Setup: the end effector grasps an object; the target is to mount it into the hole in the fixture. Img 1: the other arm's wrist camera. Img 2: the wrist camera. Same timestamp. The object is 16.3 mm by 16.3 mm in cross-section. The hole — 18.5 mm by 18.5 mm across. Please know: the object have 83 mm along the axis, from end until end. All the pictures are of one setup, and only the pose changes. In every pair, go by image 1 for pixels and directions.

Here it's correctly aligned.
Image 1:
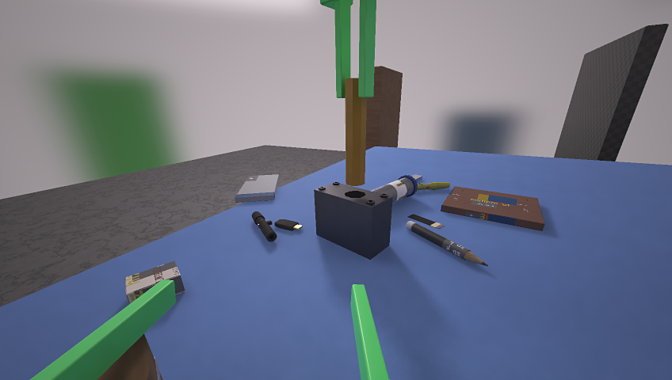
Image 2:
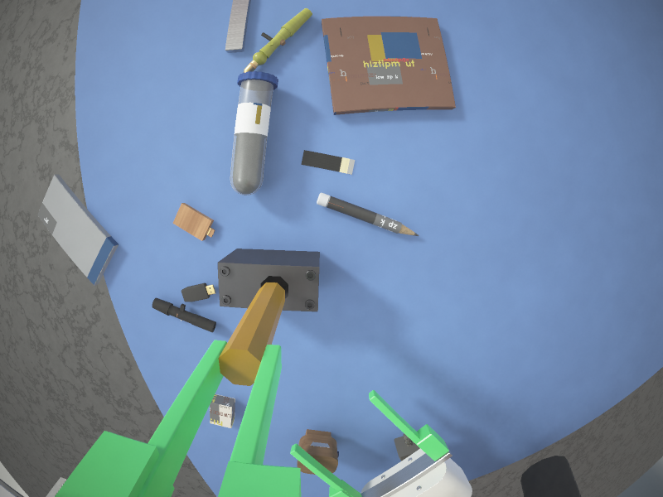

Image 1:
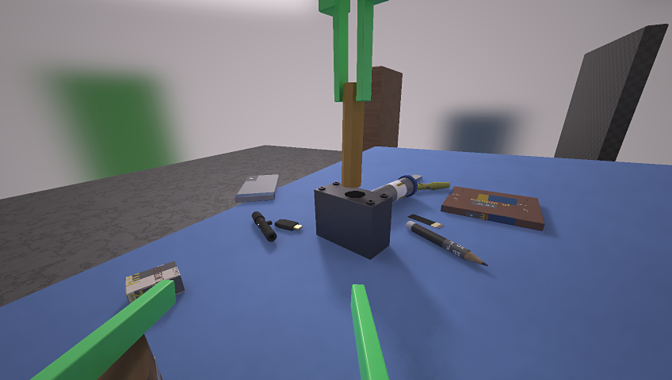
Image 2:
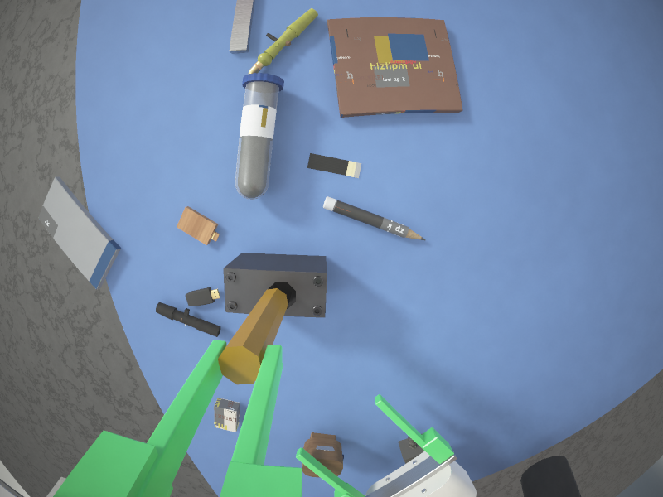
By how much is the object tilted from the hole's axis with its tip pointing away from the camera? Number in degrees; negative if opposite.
-4

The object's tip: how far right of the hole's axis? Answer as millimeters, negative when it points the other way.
-3.5

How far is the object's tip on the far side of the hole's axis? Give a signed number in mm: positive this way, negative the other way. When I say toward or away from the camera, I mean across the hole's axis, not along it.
1.3
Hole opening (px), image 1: (355, 194)
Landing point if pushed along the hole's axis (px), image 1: (351, 193)
